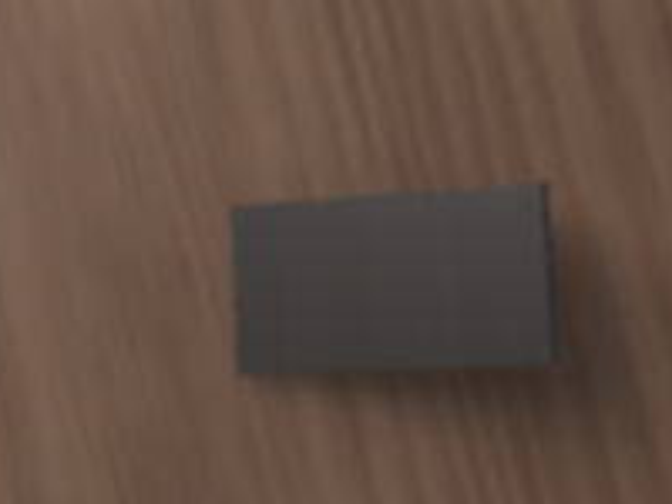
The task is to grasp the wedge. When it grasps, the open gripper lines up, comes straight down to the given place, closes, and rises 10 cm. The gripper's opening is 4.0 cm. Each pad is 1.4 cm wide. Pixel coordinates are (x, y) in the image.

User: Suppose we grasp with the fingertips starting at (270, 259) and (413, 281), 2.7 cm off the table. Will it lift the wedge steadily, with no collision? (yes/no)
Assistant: no
